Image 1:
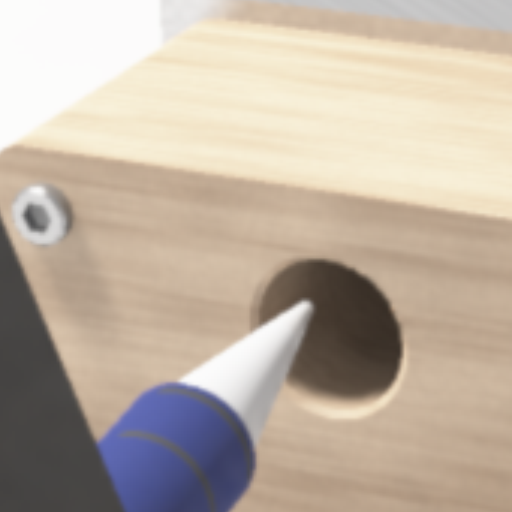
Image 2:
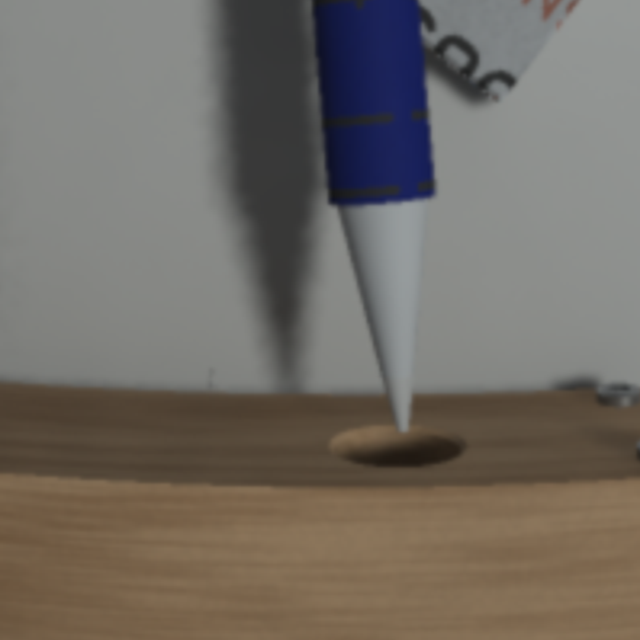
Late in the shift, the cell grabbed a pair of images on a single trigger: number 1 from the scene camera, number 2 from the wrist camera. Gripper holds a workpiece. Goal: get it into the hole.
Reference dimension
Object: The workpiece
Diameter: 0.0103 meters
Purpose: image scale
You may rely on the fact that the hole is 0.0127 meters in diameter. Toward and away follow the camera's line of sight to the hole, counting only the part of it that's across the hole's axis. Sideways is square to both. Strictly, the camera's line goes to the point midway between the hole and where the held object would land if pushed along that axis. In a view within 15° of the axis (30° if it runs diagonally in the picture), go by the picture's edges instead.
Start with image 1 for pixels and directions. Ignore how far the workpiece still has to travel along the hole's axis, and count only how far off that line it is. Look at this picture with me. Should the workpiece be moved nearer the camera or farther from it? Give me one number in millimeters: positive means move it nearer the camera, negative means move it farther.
-2.2 mm

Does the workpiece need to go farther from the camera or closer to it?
Farther from the camera, by 2.2 mm.

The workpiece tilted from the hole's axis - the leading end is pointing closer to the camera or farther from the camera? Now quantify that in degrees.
Farther, 2 degrees

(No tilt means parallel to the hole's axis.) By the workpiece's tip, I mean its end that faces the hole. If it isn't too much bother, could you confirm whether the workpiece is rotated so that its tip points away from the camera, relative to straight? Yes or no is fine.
Yes

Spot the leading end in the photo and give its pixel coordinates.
(306, 308)

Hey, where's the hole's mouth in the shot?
(327, 337)

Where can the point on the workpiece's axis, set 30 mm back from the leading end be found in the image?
(150, 493)

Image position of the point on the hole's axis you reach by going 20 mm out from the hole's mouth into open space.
(206, 441)

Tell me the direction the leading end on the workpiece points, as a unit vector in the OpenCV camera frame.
[0.37, -0.31, 0.87]

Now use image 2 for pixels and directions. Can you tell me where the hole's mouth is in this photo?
(397, 445)

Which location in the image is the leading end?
(402, 430)

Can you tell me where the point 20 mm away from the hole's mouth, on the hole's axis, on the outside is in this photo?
(399, 252)

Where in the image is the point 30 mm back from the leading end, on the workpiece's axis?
(376, 127)

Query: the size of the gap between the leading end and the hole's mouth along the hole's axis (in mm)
2.7 mm

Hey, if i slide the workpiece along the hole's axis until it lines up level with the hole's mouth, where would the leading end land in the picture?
(402, 456)

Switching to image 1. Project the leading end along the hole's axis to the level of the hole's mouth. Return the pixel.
(322, 295)

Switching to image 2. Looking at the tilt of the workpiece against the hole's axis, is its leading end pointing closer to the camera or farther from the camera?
Closer

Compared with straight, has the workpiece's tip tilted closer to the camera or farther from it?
Closer to the camera.
